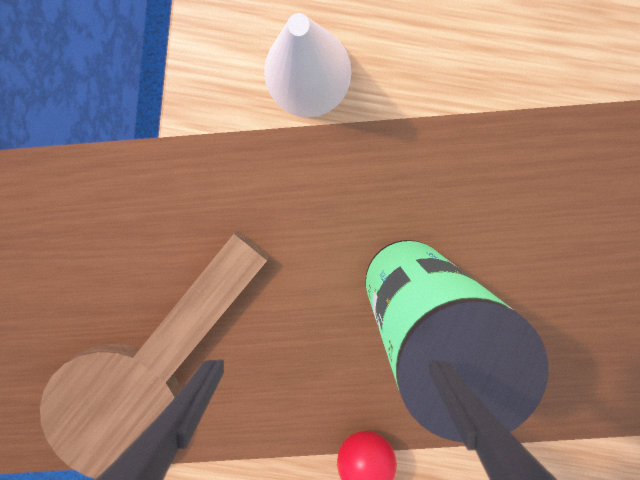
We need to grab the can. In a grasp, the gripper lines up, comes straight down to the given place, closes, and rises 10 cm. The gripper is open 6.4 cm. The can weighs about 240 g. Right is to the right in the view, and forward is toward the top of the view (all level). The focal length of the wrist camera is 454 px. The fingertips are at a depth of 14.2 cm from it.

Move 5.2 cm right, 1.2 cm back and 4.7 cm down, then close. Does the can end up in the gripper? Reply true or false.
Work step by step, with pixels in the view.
Open fingertips: (373, 345) and (527, 346)
Their height above the table: 10.4 cm
Way in: clear.
The fingers overlap it by 3.0 cm from their tips.
Width at the pads: 5.2 cm
Once gripped, the pads press on it head-on.
Weight: about 240 g
Center of mass: (430, 313), 0.2 cm horizontally from the middle of where it's gripped
The pads can hold that.
Answer: true

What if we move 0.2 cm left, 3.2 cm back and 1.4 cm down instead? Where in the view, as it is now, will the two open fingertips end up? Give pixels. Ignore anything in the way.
(231, 432) and (411, 433)

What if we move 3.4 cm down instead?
(243, 327) and (408, 327)

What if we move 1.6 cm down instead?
(234, 345) and (418, 346)

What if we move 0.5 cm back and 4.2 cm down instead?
(247, 333) and (404, 333)
